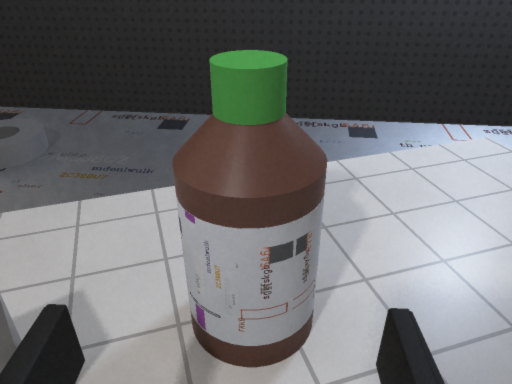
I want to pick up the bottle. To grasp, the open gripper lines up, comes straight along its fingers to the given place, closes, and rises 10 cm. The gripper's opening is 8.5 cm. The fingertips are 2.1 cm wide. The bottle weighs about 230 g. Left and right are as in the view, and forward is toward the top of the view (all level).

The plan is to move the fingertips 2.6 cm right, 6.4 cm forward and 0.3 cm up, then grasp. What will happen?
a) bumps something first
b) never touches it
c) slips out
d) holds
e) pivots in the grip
a

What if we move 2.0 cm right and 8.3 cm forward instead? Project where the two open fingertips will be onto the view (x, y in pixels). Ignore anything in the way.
(188, 184) and (377, 185)

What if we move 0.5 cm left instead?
(58, 333) and (361, 337)

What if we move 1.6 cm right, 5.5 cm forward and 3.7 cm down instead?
(179, 287) and (373, 289)

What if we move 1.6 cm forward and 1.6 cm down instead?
(106, 326) and (360, 330)
